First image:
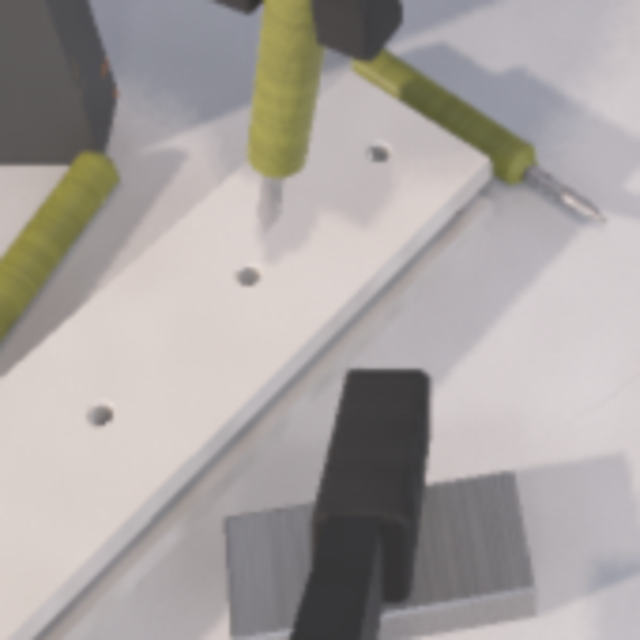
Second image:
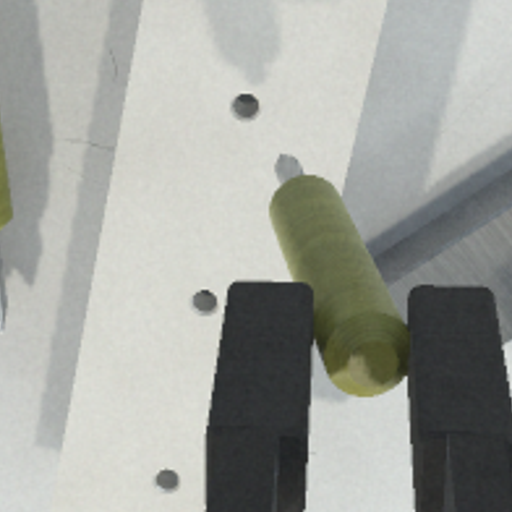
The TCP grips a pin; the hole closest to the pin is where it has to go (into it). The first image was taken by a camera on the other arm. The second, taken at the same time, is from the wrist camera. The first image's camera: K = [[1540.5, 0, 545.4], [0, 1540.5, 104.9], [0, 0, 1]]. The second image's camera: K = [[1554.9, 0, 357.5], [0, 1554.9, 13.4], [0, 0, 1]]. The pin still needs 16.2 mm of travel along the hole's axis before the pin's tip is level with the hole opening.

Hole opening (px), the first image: (249, 274)
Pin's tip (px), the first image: (265, 232)
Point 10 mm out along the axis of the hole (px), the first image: (240, 240)
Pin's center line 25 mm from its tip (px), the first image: (279, 135)
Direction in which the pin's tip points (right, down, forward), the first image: [-0.22, 0.62, 0.75]
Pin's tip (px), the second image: (281, 155)
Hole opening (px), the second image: (245, 106)
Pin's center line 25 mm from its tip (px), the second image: (311, 223)
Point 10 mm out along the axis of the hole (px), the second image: (240, 135)
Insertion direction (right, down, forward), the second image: [0.00, -0.34, 0.94]
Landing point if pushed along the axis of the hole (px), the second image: (286, 107)
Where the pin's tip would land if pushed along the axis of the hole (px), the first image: (278, 288)
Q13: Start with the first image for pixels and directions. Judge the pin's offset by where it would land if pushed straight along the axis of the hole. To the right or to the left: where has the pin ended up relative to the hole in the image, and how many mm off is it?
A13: To the right, 4.1 mm
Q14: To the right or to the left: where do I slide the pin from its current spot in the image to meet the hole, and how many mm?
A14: To the left, 4.1 mm
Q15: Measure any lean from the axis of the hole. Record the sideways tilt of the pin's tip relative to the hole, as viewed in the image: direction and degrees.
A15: Left, 12°
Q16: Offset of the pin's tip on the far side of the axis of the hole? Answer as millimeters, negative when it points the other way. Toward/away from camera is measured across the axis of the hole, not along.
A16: -4.1
